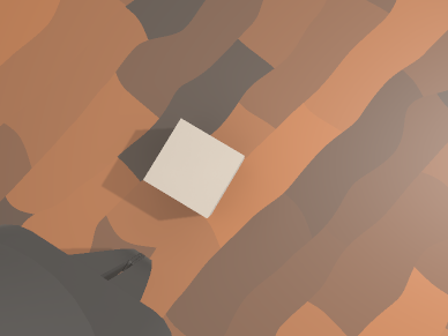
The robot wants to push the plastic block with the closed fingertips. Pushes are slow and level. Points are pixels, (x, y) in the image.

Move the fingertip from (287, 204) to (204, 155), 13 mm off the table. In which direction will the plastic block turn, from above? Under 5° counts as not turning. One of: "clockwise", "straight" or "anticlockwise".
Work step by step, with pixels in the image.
In the image, it goes mostly left.
The center of mass is at (197, 169).
The push's line passes above the center of mass.
Pushing left, above the center of mass, turns it counterclockwise.
Answer: anticlockwise
